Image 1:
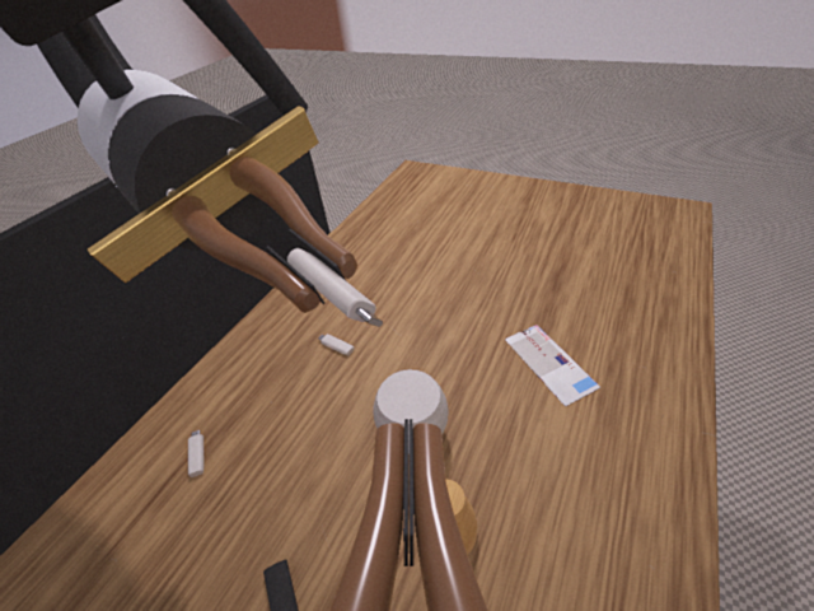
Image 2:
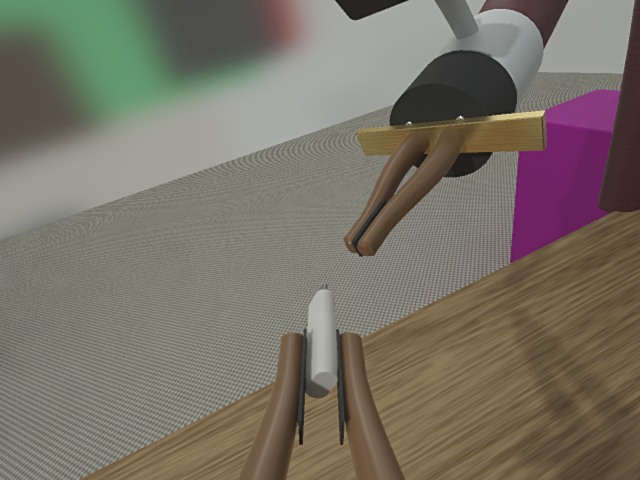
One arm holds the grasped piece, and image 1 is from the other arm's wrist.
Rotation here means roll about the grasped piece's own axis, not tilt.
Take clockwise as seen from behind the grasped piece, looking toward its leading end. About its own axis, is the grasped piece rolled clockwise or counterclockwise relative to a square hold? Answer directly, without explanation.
clockwise
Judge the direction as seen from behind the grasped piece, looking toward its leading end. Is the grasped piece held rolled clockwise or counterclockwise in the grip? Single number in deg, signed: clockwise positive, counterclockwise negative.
26
